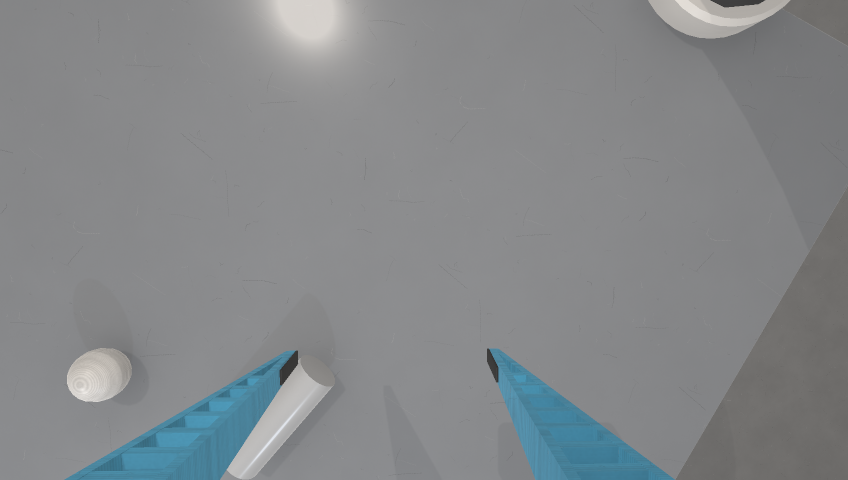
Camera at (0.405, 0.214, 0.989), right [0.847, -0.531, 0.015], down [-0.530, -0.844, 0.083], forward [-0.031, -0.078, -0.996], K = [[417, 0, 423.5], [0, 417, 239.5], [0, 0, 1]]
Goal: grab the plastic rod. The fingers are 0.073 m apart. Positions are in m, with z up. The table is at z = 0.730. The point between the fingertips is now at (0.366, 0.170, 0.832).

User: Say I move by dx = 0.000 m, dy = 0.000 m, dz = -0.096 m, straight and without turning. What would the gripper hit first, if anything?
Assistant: Nothing

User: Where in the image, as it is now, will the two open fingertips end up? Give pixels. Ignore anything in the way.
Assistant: (342, 300) and (461, 299)

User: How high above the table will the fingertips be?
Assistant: 0.006 m
